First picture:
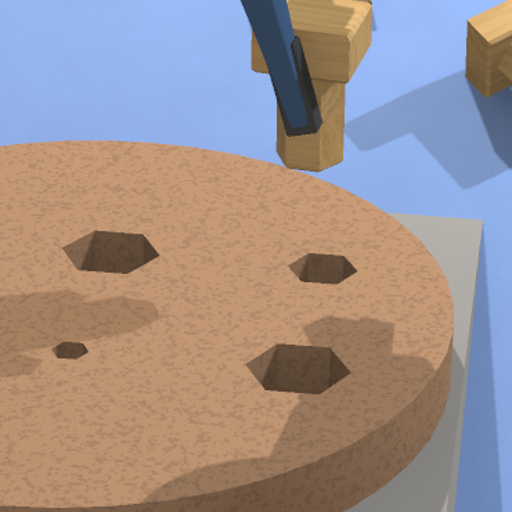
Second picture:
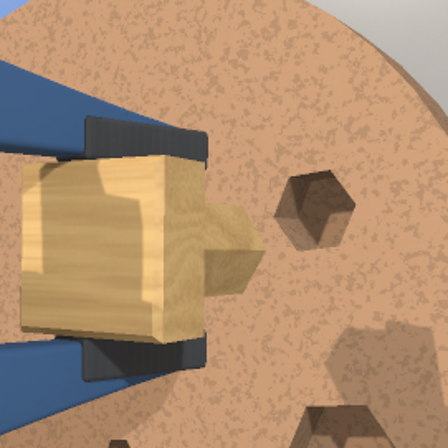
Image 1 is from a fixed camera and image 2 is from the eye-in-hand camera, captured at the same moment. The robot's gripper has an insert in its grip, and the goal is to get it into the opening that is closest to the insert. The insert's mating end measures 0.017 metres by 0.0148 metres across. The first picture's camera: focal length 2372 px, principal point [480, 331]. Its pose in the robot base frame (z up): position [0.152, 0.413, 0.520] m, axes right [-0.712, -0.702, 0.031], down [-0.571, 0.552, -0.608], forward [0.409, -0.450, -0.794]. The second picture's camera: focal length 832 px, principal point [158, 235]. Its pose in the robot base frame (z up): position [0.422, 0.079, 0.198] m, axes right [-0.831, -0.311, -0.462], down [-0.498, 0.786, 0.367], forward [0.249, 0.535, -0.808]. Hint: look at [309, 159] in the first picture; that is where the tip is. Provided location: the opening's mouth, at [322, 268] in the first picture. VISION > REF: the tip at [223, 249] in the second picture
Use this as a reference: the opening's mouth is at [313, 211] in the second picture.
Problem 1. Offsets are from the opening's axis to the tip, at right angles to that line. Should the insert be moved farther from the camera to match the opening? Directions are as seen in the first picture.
Yes
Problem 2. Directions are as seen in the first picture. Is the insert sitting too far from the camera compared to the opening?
No
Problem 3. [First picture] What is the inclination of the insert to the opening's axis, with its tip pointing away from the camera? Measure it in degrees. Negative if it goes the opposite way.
0.0
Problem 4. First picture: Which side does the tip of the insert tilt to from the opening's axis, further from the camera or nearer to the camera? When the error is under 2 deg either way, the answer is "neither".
neither
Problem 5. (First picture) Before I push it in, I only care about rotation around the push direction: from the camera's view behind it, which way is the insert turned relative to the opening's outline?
Clockwise
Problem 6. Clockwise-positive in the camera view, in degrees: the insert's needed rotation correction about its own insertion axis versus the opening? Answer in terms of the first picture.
-7.2°
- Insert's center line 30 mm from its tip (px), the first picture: [312, 47]
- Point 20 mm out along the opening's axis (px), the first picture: [324, 199]
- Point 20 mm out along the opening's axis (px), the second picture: [272, 206]
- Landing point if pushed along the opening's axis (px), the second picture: [303, 250]
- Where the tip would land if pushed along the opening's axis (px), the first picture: [306, 281]
